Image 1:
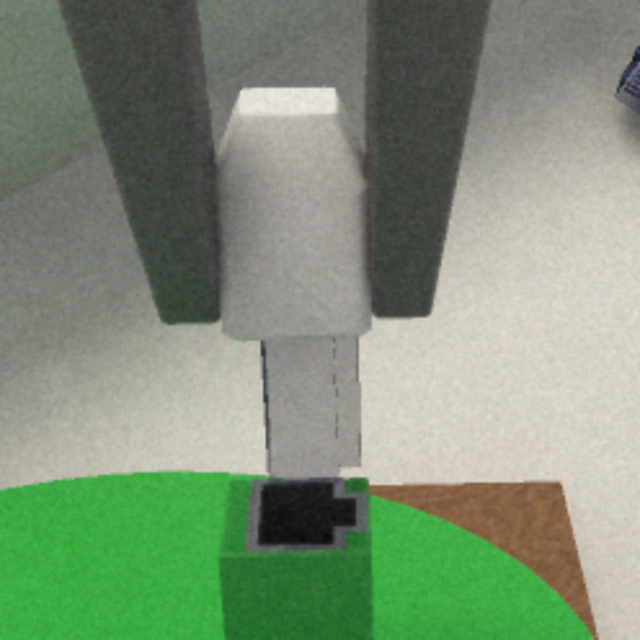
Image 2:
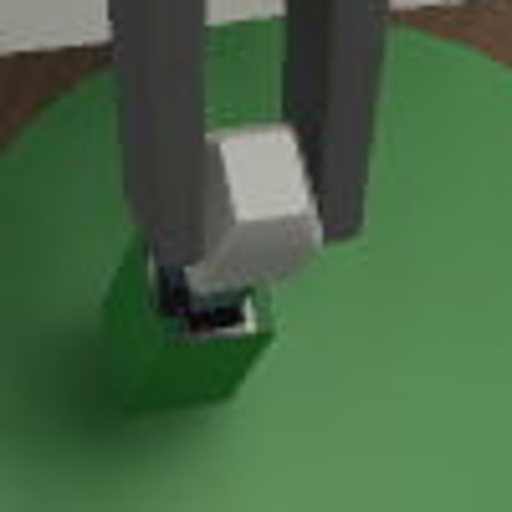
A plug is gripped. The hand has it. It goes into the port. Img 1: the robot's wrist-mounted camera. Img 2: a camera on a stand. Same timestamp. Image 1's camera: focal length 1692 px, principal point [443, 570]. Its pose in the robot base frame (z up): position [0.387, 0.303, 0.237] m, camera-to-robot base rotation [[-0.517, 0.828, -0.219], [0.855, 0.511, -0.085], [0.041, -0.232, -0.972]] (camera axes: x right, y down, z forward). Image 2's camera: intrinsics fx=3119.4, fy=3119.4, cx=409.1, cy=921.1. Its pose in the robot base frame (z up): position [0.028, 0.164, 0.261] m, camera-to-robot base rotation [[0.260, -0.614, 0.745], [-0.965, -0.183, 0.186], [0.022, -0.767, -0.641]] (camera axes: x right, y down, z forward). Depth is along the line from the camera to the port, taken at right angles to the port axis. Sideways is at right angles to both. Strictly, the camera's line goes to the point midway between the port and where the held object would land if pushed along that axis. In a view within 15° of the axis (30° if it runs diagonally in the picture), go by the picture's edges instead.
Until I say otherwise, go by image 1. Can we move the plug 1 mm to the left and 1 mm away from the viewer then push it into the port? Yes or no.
Yes. It's already straight, so go ahead.
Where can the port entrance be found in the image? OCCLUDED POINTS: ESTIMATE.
[296, 513]
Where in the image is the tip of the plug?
[303, 459]
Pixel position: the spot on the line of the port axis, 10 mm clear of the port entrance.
[292, 422]
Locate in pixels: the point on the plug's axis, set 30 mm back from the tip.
[290, 150]
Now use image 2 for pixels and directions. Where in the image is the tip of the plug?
[208, 261]
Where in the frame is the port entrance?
[207, 280]
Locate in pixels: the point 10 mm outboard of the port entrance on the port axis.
[221, 254]
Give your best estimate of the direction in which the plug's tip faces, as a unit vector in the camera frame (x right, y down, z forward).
[-0.24, 0.07, 0.97]
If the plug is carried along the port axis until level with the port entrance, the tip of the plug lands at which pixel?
[199, 277]
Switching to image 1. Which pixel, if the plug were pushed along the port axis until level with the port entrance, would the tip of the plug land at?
[306, 515]
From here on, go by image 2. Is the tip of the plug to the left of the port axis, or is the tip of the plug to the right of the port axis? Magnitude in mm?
Left, 1 mm
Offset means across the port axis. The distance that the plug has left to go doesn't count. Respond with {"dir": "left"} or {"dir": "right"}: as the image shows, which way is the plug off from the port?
{"dir": "left"}
